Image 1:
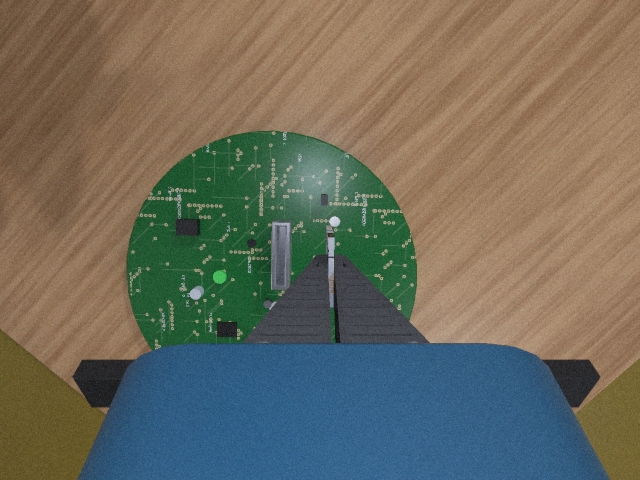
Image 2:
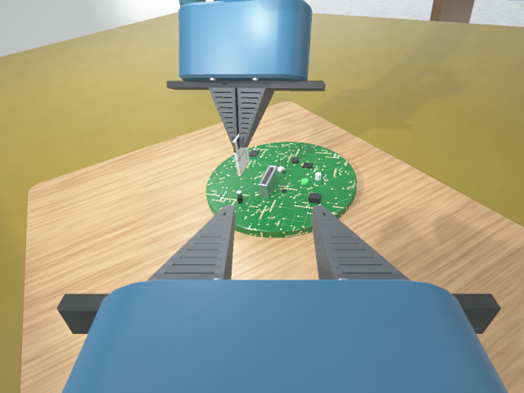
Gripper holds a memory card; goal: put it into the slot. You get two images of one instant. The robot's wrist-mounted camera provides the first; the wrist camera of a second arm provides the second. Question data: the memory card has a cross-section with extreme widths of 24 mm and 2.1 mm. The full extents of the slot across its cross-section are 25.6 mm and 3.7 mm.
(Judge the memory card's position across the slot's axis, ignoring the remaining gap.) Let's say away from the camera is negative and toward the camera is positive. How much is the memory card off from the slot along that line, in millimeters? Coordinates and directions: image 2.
-5.8 mm
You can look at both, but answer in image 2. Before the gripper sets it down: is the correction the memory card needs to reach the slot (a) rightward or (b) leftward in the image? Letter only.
a
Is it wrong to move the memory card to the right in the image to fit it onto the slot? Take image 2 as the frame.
No
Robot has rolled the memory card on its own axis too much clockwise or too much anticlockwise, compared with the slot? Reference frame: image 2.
anticlockwise
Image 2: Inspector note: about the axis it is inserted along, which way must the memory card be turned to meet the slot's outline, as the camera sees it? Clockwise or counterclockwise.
clockwise
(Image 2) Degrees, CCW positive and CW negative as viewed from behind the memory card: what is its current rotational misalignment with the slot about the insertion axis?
2°
